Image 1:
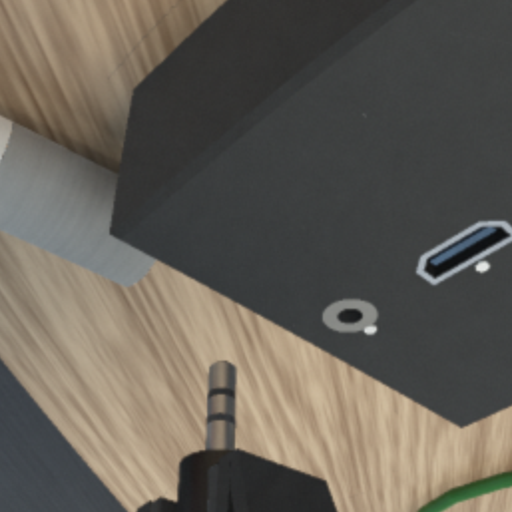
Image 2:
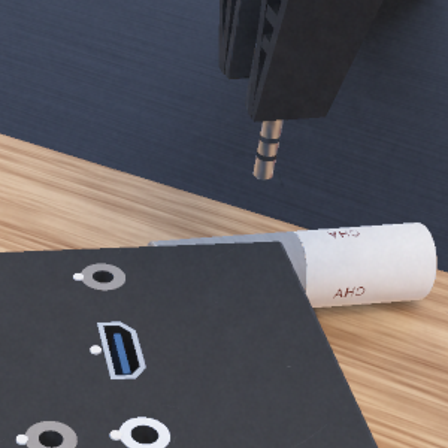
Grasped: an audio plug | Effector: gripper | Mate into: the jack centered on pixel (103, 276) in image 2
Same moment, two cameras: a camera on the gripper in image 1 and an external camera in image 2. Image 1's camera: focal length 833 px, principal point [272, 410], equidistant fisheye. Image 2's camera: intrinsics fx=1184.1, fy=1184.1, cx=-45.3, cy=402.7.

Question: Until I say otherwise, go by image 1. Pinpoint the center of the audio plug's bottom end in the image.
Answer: [223, 365]

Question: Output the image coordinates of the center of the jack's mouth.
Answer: [350, 315]

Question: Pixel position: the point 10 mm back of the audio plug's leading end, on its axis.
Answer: [220, 437]

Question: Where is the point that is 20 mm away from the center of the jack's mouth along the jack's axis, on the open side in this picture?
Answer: [357, 425]

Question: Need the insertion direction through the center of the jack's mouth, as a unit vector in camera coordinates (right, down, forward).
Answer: [-0.01, -0.87, 0.50]

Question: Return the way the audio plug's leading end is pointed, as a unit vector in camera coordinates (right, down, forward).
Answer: [0.00, -0.87, 0.49]

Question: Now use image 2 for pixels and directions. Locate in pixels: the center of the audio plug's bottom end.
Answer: [262, 176]

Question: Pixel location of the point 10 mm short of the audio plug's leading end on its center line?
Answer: [271, 127]

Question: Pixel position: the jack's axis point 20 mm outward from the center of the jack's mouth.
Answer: [111, 189]

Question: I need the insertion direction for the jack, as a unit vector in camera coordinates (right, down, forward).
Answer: [0.00, 0.74, 0.67]

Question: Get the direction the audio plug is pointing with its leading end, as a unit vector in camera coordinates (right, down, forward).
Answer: [0.01, 0.75, 0.66]

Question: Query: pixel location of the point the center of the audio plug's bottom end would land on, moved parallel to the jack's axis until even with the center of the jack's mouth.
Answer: [242, 276]

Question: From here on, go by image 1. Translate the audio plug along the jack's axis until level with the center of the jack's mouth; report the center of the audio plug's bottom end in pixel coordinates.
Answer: [227, 231]

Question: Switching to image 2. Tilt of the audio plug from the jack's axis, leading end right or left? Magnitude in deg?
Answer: 0 deg

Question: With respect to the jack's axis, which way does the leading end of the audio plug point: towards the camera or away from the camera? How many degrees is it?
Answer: 1 deg towards
